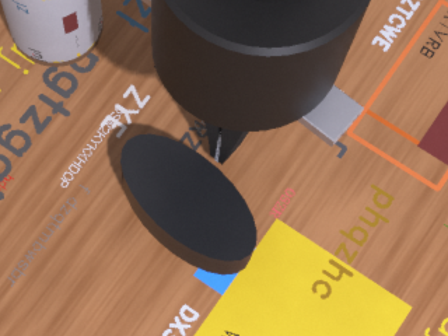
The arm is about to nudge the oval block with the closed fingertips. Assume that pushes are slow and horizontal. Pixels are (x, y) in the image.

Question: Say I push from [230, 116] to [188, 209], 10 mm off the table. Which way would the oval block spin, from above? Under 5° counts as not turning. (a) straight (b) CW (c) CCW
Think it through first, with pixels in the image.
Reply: In the image, it goes mostly down.
The center of mass is at [187, 205].
The push's line passes through the center of mass.
Pushing down, through the center of mass, slides it with almost no turn.
Answer: a
